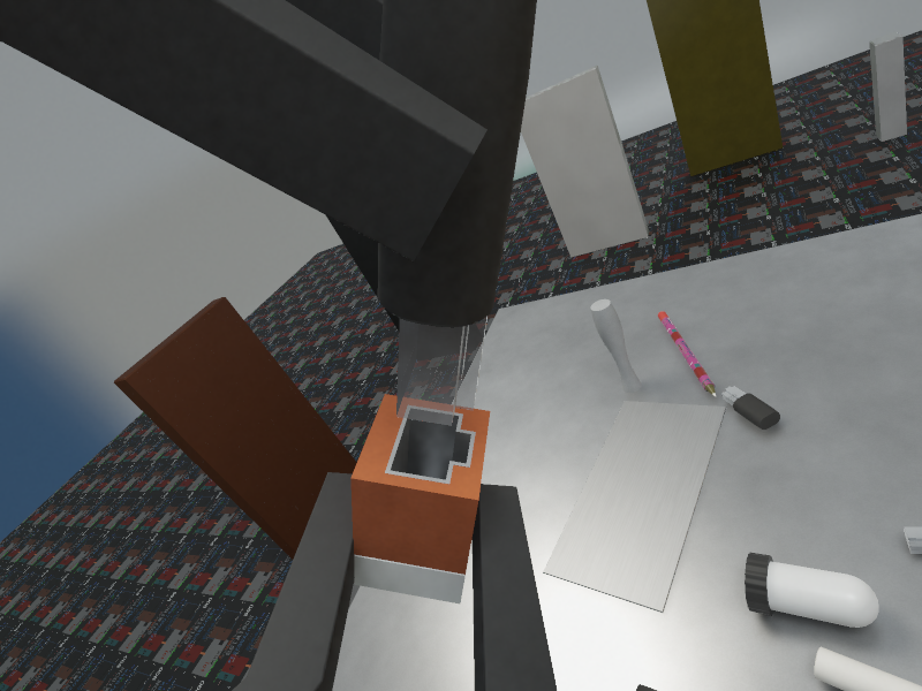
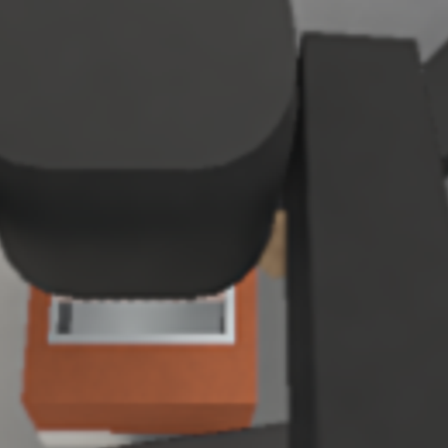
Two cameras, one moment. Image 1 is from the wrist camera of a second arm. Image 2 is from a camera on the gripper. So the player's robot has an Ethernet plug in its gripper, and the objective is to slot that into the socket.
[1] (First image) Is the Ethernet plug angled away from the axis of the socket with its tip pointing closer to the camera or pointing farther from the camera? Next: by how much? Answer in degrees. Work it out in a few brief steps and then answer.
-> Tip at (432, 392)
30 mm back along its center line: (452, 147)
If it were straight, that would be at (452, 147)
The difference has a component of 0.0 px closer to the camera
At about 2.65 px/mm, that's 0.0 / 2.65 = 0.0 mm
Its tail end leans asin(0.0 / 30) = 0° that way
Answer: 0 deg
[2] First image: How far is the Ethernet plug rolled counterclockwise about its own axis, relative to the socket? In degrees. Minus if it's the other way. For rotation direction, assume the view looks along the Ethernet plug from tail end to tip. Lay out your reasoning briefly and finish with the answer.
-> Across its tip, its midline runs from (398, 386) to (466, 397)
Matched to the socket, that would run from (398, 386) to (466, 397)
So it's rolled about 0°
Answer: 0
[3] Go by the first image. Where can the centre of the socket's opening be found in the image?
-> (426, 441)
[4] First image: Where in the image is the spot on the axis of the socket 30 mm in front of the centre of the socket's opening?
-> (443, 235)
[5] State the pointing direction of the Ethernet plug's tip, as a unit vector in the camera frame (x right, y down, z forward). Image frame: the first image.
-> [-0.10, 0.82, 0.56]
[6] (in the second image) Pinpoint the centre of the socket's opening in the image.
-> (143, 280)
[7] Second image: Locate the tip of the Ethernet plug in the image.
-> (140, 250)
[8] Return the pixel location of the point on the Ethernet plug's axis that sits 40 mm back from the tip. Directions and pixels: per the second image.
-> (125, 58)
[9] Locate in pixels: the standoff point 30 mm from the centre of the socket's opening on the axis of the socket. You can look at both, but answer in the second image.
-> (134, 169)
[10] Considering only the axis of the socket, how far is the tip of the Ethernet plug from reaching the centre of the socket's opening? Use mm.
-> 8.8 mm
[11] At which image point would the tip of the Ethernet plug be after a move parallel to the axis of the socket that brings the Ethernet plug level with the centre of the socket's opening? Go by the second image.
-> (142, 278)
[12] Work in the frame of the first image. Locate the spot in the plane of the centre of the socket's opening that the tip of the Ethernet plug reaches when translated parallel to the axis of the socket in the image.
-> (428, 441)
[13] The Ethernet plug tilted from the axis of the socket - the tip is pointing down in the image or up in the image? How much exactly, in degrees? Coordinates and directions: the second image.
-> 0 deg
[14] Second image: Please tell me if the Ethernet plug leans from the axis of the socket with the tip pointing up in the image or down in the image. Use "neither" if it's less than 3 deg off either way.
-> neither
